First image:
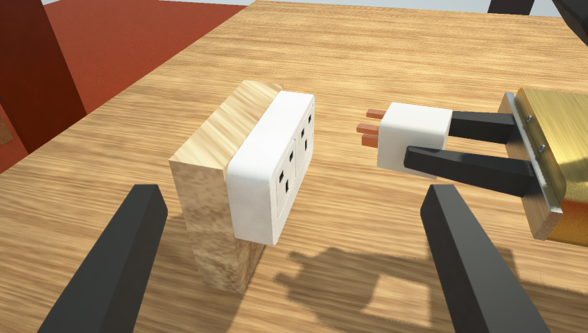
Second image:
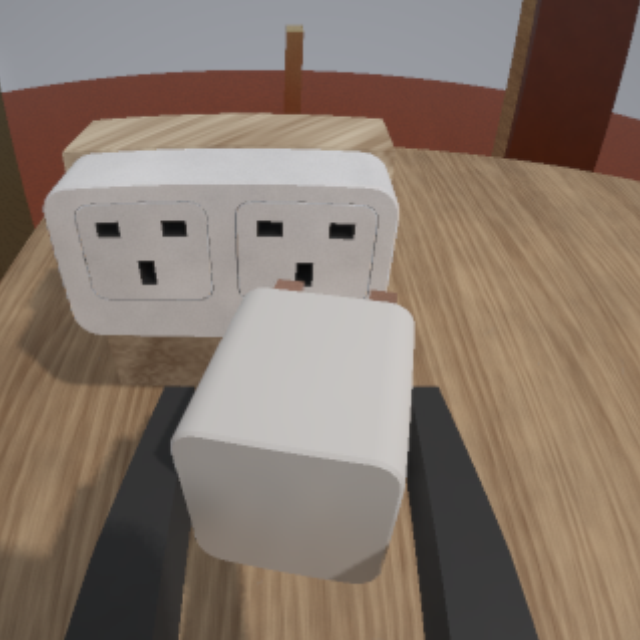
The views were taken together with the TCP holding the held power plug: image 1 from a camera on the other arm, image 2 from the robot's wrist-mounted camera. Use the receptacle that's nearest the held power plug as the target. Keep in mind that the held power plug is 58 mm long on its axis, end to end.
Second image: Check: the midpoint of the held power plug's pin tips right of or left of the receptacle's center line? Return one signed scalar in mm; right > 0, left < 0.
7.6
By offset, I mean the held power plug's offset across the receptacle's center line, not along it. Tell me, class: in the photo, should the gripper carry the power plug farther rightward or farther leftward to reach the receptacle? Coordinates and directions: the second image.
It should carry it farther leftward.
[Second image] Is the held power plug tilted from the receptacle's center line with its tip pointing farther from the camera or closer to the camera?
Farther
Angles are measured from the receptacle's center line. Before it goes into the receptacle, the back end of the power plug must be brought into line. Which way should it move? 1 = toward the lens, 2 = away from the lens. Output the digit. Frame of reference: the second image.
2
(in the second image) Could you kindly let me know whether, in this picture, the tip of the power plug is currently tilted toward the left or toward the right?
The tip is tilted toward the right.
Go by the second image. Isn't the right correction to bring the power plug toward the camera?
No
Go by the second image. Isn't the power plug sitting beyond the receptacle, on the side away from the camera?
No
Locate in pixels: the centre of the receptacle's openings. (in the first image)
(306, 136)
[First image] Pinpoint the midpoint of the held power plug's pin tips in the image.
(362, 131)
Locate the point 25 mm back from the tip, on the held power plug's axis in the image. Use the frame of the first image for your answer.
(396, 136)
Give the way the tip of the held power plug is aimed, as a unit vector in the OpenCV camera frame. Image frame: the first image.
[-0.89, -0.21, 0.41]
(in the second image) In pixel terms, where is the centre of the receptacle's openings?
(304, 255)
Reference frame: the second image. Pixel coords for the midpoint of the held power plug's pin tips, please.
(335, 324)
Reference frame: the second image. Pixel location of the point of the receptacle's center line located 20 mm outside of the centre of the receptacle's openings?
(305, 294)
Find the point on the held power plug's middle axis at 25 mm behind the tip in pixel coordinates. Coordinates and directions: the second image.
(317, 392)
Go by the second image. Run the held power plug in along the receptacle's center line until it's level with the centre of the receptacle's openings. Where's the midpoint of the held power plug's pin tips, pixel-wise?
(328, 236)
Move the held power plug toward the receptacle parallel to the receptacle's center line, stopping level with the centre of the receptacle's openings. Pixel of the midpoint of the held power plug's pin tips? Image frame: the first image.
(308, 123)
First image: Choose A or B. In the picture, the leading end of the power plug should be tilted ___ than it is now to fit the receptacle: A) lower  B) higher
A
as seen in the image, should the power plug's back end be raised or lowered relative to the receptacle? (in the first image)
it should be raised.
